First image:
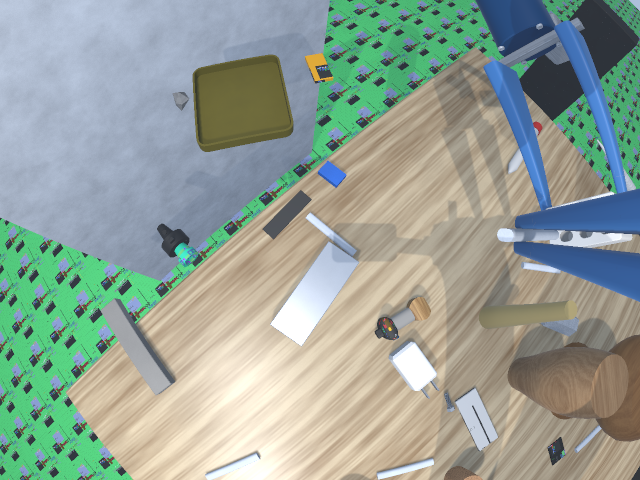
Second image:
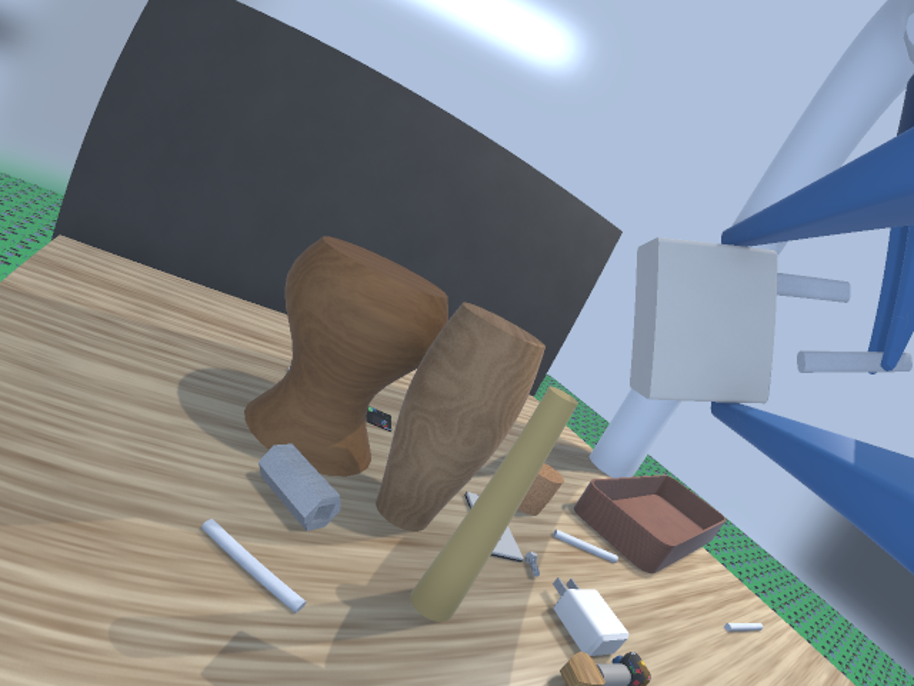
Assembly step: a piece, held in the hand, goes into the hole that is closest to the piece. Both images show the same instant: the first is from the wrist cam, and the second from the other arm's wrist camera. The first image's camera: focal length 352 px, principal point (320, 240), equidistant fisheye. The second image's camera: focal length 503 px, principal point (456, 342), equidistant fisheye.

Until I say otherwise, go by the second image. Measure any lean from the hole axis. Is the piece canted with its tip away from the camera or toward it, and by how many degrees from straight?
Tip toward the camera, 2°
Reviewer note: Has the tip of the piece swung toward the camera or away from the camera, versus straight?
The tip has swung 2° toward the camera.
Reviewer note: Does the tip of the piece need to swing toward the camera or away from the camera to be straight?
The tip needs to swing 2° away from the camera.
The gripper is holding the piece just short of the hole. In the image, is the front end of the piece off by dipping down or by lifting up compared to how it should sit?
down
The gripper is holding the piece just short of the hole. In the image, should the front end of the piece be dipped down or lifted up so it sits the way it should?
up
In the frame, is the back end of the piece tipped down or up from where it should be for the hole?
up
